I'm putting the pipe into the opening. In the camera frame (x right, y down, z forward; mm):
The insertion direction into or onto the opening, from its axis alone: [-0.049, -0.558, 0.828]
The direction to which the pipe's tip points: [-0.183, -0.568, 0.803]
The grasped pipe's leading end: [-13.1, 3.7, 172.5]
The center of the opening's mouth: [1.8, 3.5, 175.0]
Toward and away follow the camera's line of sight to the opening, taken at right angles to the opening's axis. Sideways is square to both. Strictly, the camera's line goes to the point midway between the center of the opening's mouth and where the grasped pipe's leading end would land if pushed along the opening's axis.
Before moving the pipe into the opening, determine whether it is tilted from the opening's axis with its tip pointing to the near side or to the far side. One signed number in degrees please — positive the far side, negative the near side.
-1

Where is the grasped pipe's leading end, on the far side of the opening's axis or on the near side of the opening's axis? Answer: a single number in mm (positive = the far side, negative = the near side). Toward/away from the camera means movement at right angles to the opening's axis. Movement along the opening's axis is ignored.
-1

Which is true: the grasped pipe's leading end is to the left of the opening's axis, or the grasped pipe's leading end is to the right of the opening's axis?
Left

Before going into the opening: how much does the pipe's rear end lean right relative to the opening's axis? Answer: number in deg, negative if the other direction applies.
8
